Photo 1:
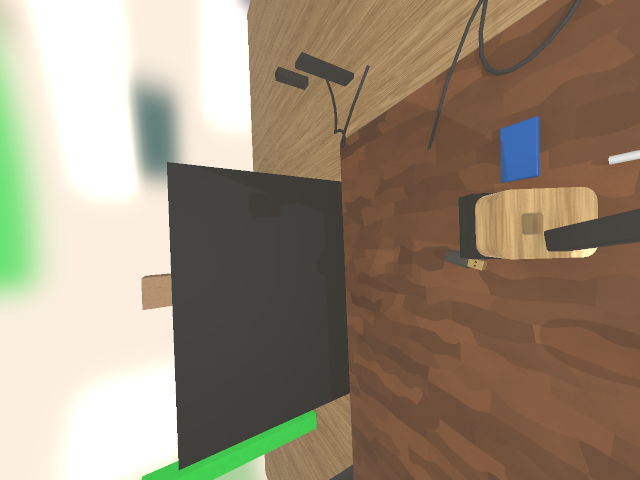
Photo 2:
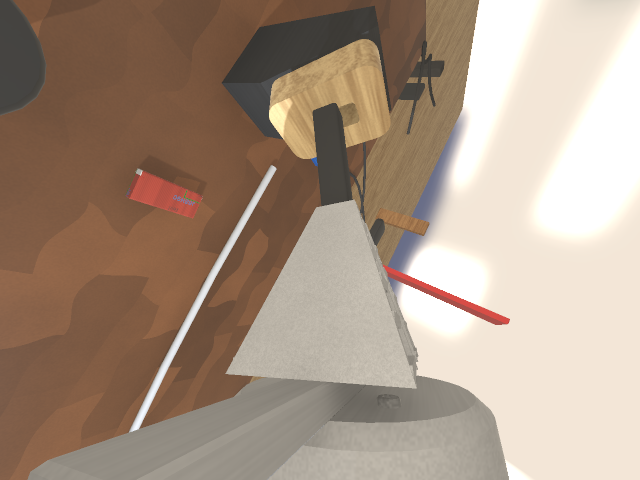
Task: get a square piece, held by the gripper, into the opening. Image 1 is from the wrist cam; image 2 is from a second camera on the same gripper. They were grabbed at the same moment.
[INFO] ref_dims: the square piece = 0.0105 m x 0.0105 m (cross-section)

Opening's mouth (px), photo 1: [533, 223]
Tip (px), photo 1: [556, 240]
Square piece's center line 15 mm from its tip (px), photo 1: [590, 234]
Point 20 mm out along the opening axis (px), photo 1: [574, 221]
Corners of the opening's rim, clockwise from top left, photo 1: [521, 213], [543, 212], [544, 234], [522, 234]
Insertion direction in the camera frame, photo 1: [0.03, -0.01, 1.00]
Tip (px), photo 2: [327, 115]
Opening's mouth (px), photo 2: [345, 116]
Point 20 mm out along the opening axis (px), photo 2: [347, 151]
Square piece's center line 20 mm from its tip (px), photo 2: [332, 158]
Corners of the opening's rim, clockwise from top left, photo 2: [329, 111], [354, 102], [360, 122], [337, 130]
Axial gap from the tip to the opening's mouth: 6 mm
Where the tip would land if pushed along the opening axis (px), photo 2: [327, 104]
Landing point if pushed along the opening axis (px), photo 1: [544, 240]
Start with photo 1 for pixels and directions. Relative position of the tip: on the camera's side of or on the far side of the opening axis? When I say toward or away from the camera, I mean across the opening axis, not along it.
Far side
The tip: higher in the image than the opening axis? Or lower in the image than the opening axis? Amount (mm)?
9 mm lower
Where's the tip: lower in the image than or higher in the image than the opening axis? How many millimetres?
9 mm lower
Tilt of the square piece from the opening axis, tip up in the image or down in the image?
Down
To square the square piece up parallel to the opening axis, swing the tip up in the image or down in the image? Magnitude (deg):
11 deg up
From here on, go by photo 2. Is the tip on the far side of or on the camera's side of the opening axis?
Camera's side
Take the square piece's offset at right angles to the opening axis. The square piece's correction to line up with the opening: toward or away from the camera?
Away
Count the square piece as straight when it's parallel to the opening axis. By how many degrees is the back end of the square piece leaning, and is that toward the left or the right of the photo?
3°, toward the right.
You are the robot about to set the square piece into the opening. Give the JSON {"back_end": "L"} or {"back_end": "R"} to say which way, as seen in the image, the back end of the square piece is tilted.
{"back_end": "R"}
